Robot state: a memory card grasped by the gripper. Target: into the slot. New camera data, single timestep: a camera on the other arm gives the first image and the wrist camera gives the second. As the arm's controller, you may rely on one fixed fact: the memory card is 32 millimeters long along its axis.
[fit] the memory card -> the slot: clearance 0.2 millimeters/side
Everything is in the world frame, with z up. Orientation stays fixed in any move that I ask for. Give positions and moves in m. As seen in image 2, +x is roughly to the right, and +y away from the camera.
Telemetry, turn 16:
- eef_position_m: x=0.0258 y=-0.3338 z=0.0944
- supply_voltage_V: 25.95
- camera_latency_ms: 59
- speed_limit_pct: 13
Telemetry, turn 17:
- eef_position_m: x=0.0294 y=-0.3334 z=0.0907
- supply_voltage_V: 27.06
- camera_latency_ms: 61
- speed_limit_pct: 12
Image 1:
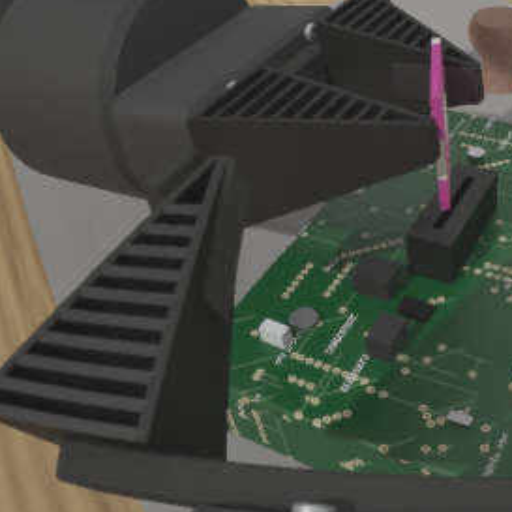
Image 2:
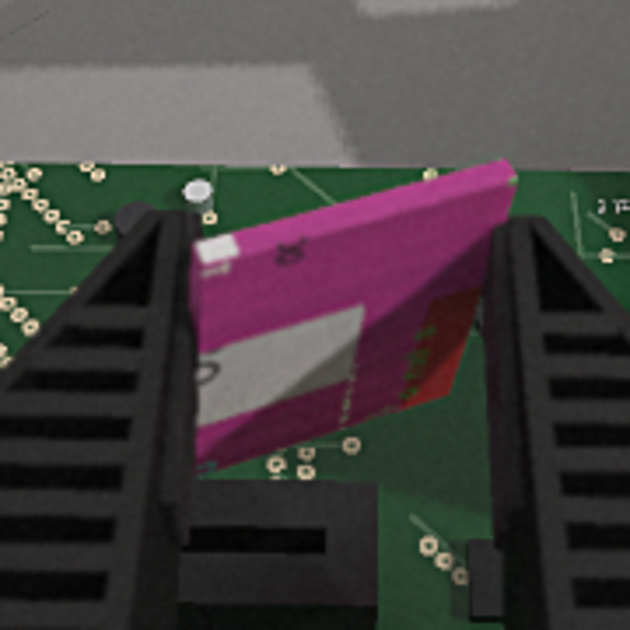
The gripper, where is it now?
x=0.0294 y=-0.3334 z=0.0907
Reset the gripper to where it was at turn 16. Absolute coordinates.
x=0.0258 y=-0.3338 z=0.0944
